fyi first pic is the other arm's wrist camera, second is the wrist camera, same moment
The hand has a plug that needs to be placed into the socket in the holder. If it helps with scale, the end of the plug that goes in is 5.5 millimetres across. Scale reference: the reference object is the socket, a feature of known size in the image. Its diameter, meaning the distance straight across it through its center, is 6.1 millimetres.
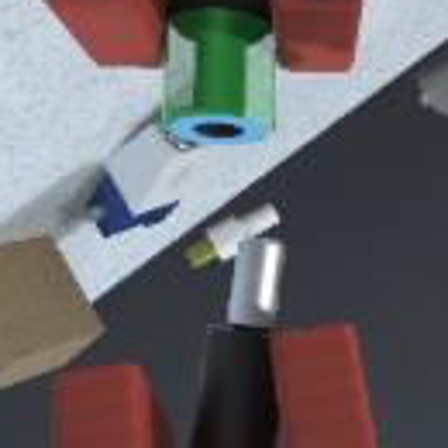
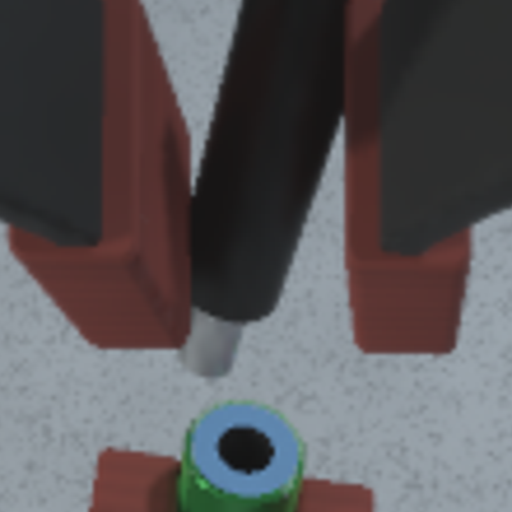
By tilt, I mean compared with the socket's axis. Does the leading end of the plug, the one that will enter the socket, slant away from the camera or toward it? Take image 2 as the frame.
toward
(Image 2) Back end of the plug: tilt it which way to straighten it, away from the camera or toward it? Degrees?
Toward the camera, 8°
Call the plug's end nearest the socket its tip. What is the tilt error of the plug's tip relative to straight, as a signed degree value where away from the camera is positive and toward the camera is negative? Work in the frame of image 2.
-8°
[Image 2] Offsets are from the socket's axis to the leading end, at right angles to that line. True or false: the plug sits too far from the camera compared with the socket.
True
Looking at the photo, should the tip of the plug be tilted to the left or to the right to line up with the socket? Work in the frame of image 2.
To the right.
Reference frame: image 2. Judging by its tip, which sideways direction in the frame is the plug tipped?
Left
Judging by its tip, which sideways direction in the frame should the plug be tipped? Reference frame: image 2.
Right
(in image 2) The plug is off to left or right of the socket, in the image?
Left
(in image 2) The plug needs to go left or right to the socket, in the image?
Right
